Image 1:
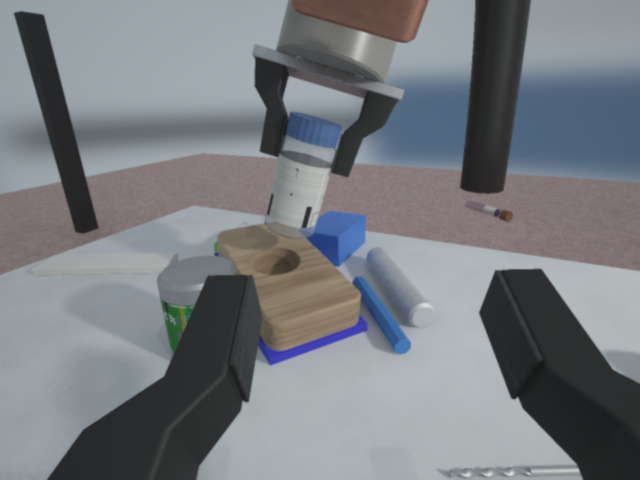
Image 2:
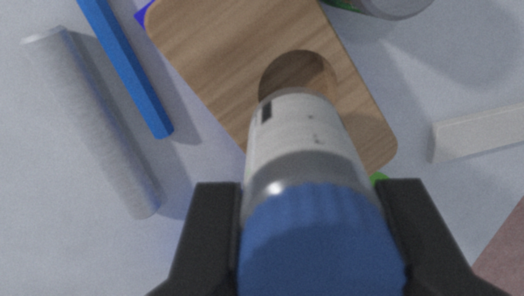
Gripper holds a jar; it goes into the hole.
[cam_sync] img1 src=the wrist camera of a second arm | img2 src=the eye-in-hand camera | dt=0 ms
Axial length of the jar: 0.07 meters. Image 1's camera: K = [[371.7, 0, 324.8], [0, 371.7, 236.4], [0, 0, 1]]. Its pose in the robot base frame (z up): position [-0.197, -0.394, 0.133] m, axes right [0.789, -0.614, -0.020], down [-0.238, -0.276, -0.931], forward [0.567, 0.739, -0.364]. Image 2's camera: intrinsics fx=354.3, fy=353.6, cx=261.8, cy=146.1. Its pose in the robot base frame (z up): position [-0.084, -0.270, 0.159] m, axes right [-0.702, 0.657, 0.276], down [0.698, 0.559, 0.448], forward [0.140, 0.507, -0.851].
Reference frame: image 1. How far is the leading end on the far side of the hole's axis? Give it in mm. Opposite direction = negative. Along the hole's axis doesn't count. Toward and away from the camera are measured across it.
6.5
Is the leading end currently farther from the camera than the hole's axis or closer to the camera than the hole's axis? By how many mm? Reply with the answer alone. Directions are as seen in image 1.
Farther, 6.5 mm
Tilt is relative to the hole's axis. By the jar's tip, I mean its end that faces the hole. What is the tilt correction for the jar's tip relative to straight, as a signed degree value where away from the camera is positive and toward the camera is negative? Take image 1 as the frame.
+4°
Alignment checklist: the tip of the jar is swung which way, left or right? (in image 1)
left
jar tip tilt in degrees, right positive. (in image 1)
-13
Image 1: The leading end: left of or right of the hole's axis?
Right
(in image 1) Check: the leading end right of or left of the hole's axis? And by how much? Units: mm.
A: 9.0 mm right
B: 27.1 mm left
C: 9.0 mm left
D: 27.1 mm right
A
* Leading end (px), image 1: (288, 228)
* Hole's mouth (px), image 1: (274, 260)
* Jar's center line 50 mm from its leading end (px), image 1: (307, 153)
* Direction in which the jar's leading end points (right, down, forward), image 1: [-0.27, 0.89, 0.37]
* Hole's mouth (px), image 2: (298, 92)
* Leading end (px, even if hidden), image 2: (294, 128)
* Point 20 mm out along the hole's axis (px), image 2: (315, 104)
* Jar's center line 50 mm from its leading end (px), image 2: (309, 217)
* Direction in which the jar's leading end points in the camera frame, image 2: [0.01, -0.47, 0.88]
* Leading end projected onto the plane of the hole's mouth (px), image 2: (280, 113)
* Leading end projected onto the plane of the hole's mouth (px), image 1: (288, 254)
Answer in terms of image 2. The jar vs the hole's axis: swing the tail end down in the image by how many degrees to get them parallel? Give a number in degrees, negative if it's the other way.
-6
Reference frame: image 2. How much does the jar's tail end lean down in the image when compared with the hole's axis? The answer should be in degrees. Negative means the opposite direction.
6
